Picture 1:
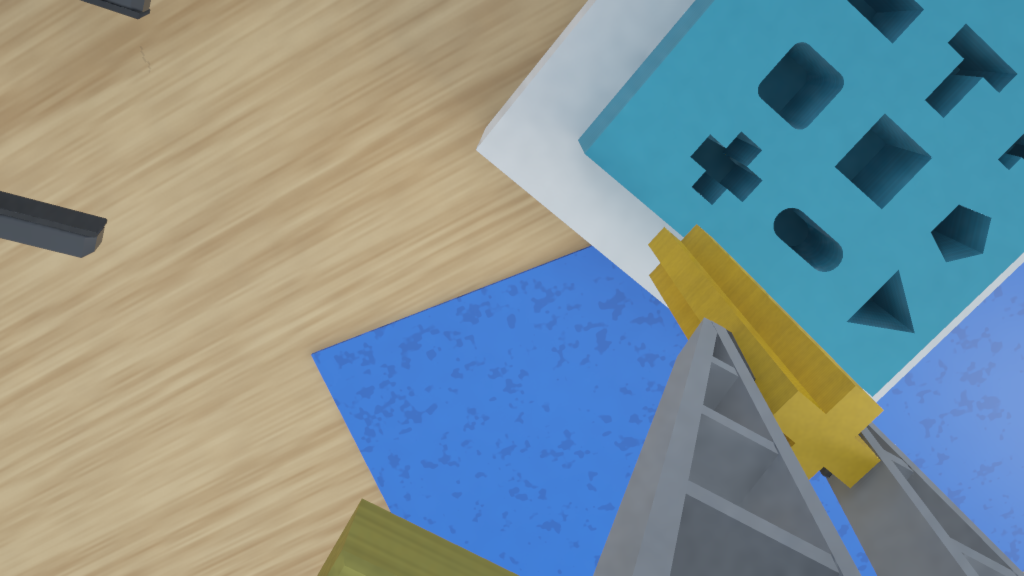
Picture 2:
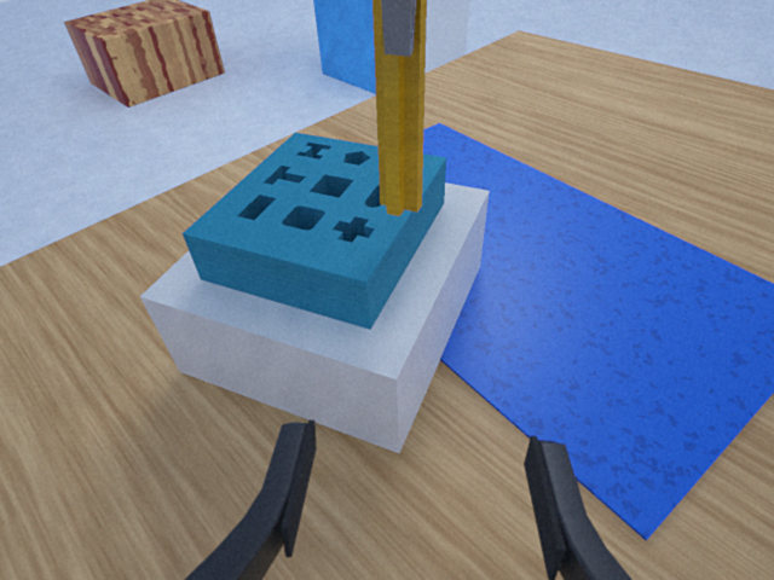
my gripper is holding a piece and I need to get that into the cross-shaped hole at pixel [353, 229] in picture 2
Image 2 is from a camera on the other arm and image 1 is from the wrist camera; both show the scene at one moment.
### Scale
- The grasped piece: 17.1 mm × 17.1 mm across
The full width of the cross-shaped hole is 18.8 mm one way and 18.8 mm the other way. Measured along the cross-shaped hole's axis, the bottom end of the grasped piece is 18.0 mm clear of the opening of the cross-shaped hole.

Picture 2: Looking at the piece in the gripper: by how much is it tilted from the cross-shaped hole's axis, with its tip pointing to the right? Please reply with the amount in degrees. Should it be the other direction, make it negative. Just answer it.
-1

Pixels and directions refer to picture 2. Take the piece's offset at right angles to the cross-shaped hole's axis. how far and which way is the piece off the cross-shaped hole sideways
22.0 mm right

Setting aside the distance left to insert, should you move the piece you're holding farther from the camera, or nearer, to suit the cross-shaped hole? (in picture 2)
Farther

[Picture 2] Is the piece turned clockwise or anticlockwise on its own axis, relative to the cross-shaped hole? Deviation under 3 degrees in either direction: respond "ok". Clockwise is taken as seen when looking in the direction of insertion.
ok

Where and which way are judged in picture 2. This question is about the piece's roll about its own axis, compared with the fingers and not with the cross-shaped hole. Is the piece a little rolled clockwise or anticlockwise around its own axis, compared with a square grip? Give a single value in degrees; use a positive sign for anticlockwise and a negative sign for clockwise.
-11

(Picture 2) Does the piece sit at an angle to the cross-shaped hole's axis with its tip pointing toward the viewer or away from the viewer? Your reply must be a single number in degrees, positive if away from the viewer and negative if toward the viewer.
-3

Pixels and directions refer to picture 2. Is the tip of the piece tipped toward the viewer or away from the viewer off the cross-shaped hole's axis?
toward

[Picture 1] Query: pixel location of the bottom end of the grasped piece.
(681, 257)

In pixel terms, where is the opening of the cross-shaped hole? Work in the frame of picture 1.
(726, 168)

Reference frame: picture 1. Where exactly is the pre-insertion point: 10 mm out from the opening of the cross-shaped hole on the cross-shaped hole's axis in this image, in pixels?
(735, 174)

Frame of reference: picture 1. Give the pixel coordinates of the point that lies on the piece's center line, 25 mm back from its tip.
(706, 289)

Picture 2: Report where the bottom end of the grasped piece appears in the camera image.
(401, 205)

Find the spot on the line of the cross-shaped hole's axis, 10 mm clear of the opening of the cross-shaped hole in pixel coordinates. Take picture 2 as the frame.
(351, 211)

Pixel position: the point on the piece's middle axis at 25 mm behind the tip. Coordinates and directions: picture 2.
(400, 151)

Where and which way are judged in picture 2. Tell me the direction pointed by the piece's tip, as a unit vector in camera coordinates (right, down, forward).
[0.04, 0.75, 0.66]

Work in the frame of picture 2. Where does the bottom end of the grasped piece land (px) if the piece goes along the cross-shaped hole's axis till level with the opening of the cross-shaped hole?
(401, 237)

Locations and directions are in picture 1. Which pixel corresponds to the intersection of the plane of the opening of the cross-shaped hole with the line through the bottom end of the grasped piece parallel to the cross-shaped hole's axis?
(669, 240)

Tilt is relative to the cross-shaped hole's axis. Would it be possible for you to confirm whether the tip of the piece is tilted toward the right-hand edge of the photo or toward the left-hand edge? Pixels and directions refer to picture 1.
It is tilted toward the left-hand edge.

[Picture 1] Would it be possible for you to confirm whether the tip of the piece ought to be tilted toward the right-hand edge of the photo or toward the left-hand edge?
It ought to be tilted toward the right-hand edge.
